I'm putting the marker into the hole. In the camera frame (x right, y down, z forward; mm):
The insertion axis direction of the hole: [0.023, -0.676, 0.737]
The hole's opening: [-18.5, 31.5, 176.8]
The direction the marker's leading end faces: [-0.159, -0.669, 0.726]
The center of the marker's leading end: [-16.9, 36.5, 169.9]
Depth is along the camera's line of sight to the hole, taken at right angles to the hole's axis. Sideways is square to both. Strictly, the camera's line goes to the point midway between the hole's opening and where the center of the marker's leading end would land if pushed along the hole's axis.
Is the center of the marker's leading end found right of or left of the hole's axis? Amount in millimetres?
1.7 mm right

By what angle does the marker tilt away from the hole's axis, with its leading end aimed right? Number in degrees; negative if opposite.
-10

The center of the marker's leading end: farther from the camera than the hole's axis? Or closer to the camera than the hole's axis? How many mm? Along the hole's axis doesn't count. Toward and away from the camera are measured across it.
1.2 mm closer
